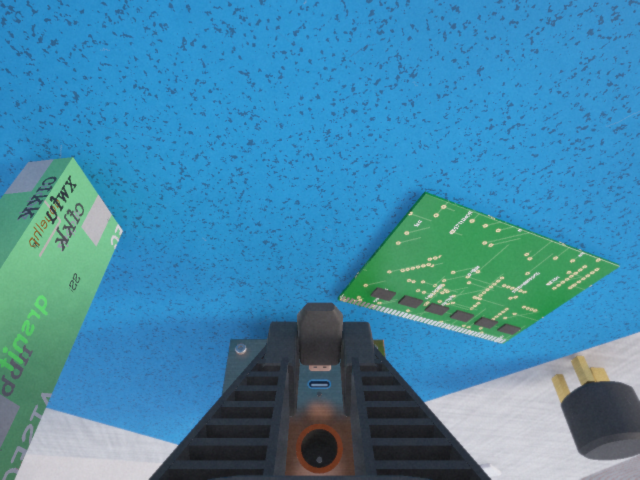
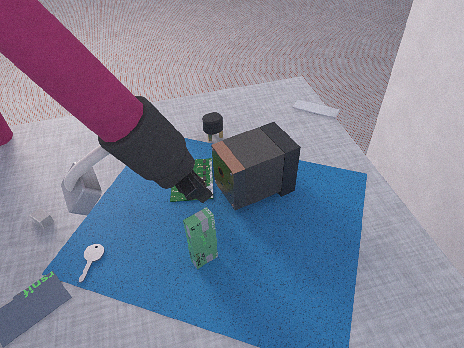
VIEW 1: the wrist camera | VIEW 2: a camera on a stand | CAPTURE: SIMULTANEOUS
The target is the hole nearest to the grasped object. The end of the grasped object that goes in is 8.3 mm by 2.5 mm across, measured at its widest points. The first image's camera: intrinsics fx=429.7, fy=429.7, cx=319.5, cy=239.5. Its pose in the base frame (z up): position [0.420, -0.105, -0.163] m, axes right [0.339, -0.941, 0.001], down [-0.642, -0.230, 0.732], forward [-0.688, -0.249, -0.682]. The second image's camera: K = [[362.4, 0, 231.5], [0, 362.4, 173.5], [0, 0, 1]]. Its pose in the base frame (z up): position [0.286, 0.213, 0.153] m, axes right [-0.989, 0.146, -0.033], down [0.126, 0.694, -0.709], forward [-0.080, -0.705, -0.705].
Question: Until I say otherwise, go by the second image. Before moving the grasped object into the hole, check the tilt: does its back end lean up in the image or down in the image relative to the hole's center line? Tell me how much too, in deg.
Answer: 0°

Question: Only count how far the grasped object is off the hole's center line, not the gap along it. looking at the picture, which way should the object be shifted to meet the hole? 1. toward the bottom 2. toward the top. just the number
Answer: 1

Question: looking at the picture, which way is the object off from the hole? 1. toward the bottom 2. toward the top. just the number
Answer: 2

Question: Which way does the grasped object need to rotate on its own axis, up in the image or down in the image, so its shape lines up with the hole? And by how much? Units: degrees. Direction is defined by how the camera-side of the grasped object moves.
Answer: 0°

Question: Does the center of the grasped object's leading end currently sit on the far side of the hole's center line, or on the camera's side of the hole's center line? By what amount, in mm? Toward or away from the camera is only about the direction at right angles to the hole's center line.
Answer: camera's side, 1 mm

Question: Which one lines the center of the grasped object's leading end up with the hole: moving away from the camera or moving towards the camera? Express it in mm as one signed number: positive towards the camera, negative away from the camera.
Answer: -1

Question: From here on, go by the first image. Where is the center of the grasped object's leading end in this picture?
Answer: (320, 368)

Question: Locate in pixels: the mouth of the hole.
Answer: (319, 384)

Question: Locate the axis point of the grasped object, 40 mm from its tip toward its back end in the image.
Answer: (320, 309)

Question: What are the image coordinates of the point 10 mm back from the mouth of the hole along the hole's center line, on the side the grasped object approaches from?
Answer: (319, 373)

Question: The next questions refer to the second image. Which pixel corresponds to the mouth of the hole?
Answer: (221, 183)

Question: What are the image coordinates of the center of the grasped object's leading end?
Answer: (211, 187)

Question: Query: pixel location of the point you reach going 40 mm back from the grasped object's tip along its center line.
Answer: (186, 197)

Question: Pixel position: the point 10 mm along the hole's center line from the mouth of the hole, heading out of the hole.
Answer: (216, 186)

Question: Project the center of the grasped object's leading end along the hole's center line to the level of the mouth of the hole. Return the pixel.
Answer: (221, 183)

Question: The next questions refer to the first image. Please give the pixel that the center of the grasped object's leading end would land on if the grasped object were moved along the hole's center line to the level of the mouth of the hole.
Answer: (319, 388)

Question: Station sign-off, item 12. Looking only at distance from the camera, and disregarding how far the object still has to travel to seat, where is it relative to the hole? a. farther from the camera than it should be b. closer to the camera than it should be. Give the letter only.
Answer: b

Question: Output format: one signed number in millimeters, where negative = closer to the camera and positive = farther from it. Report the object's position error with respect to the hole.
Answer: -2
